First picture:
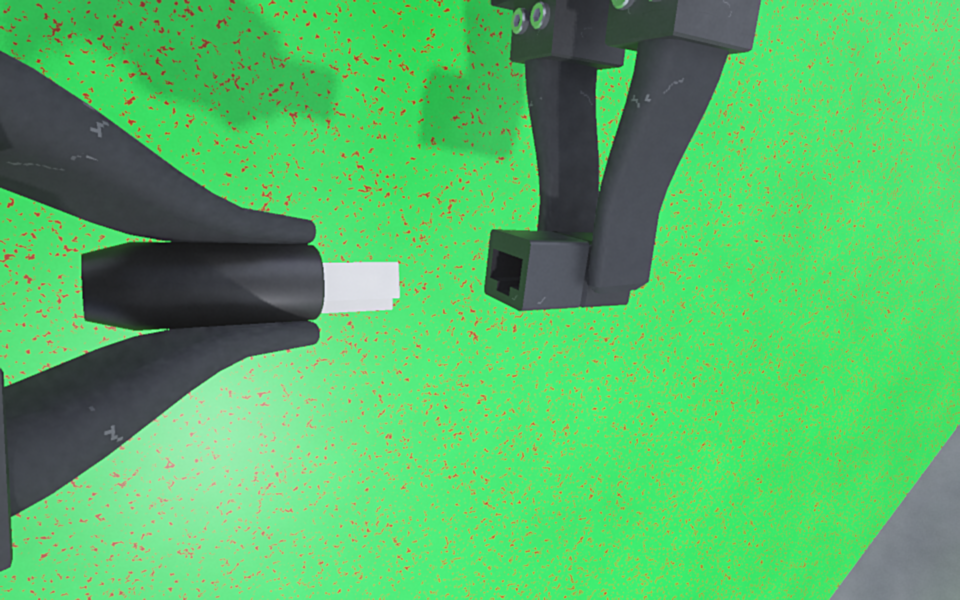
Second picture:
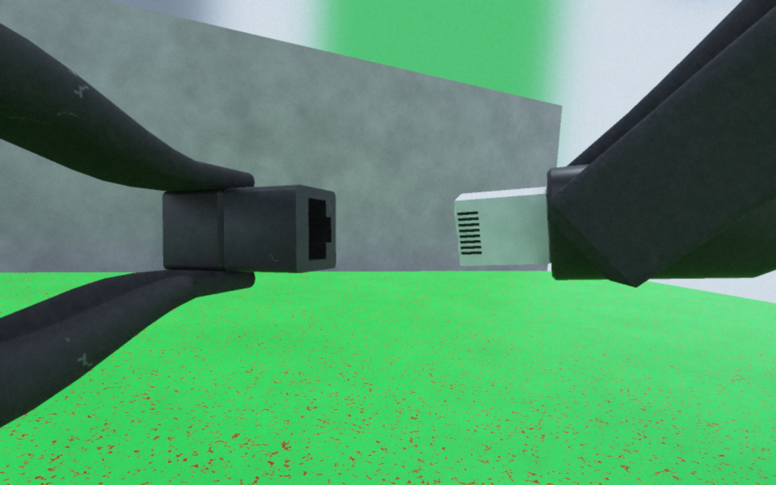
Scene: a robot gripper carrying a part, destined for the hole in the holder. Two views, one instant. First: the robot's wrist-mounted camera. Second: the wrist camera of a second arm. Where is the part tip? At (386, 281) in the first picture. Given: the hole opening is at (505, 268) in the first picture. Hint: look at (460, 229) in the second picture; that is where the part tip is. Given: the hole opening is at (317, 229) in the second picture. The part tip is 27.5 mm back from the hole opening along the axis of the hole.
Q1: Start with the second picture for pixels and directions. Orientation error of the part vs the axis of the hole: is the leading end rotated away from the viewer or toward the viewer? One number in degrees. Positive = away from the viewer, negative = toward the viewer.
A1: 0.5

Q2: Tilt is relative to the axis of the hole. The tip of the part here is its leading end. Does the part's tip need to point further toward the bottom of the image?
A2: No

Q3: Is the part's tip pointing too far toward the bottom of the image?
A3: Yes

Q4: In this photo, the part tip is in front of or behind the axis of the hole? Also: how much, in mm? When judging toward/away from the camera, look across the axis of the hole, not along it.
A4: 2.3 mm behind

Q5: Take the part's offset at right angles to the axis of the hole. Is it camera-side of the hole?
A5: No.

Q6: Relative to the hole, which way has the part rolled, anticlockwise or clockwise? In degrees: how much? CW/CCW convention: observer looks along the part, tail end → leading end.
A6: 15.2° anticlockwise
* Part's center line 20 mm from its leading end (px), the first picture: (281, 283)
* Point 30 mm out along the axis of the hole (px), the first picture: (375, 269)
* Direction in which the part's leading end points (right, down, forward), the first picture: [0.83, -0.04, 0.55]
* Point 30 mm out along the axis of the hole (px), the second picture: (471, 227)
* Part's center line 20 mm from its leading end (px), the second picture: (582, 222)
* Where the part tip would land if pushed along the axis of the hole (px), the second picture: (323, 230)
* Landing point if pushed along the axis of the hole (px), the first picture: (503, 278)

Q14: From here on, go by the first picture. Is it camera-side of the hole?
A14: No.
